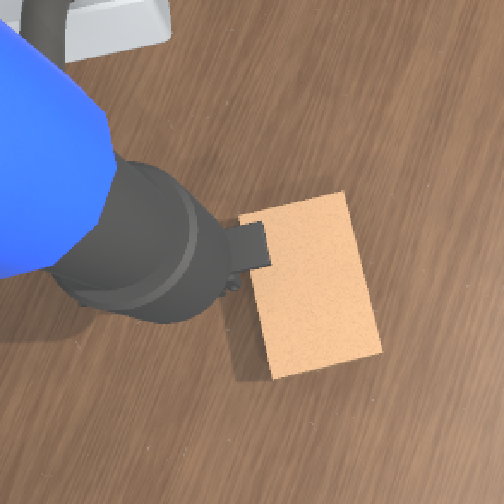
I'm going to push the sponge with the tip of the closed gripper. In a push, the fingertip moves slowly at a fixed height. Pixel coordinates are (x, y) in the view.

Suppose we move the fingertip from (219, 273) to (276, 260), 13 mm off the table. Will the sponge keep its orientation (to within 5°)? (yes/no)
no
